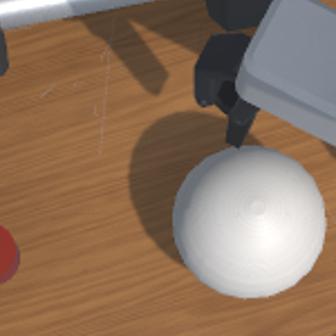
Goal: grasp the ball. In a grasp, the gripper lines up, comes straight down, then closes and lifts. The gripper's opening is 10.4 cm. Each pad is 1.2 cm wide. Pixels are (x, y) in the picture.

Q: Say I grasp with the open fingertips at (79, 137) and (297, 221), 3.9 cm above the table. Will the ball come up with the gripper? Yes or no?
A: No
